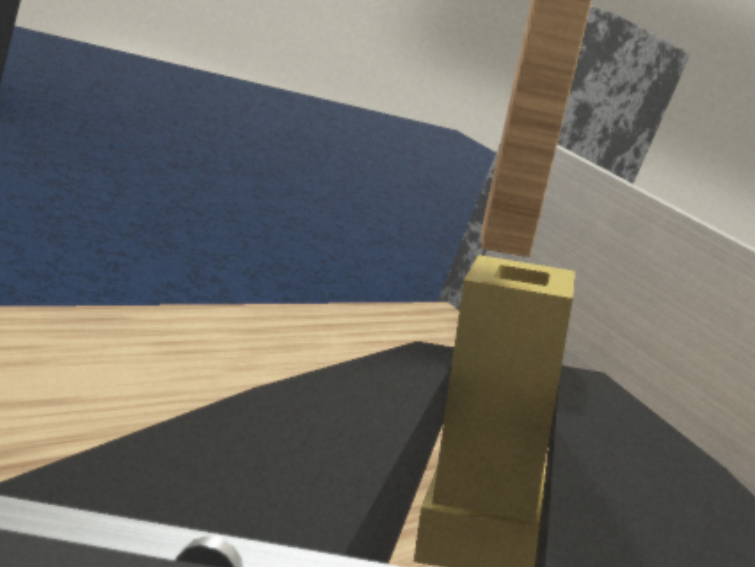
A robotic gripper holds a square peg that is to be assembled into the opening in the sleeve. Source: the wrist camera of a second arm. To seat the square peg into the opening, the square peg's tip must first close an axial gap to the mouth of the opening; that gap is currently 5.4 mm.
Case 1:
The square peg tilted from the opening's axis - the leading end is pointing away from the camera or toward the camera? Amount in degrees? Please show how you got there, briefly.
If it were straight, the square peg would be seen about 77° from end-on
It's seen about 69° from end-on
Its back end leans 77 - 69 = 8° toward the camera, so its leading end points away from the camera
Final answer: 8° away
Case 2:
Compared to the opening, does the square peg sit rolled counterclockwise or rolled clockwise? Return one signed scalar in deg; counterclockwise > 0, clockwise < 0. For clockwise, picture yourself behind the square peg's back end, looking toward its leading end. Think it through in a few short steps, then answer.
Across its leading end, its midline runs from (481, 240) to (528, 248)
Matched to the opening, that would run from (481, 238) to (528, 250)
So it's rolled about 10° counterclockwise
Final answer: 10
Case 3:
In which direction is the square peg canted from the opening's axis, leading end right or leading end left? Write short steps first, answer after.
Leading end at (505, 244)
30 mm back along its center line: (548, 54)
If it were straight, that would be at (534, 49)
The difference has a component of 14.7 px right
At about 6.85 px/mm, that's 14.7 / 6.85 = 2.1 mm
Its back end leans asin(2.1 / 30) = 4° that way, so its leading end points left
Final answer: left
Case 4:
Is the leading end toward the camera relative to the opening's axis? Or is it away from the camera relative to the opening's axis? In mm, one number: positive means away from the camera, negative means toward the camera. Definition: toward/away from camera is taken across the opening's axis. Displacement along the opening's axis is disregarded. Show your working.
Leading end at (505, 244), opening at (522, 275)
Gap along the axis ≈ 5.4 mm
Pushed straight in, it lands at (500, 277)
Its miss has a component of 5.9 px toward the camera
Scale that way ≈ 1.64 px/mm
Offset = 5.9 / 1.64 = 3.6 mm
Final answer: -3.6
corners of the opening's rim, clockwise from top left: (499, 264), (550, 272), (547, 286), (493, 277)
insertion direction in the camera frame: [-0.15, 0.97, 0.19]
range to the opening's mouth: 12.7 cm
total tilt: 9°
